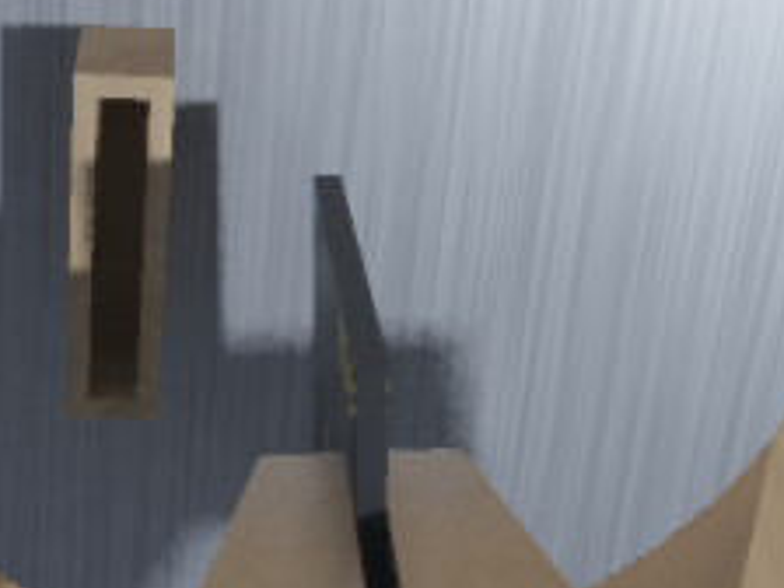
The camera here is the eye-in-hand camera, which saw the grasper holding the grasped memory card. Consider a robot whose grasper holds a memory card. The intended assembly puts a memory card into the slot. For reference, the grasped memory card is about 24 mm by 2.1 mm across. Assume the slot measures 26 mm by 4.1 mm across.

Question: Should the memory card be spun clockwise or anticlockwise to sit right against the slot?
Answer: clockwise

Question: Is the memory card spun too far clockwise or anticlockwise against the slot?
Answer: anticlockwise

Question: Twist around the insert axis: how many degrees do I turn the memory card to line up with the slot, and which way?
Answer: 5°, clockwise

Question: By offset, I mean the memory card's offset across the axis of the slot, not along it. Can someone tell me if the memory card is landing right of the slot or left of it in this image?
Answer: It's landing right of it.

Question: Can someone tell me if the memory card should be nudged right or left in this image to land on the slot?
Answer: It should be nudged left.

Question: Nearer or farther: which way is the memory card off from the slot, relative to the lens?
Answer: Farther

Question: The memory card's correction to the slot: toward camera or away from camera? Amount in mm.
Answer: Toward camera, 4.7 mm.

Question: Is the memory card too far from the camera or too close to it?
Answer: Too far from the camera, by 4.7 mm.
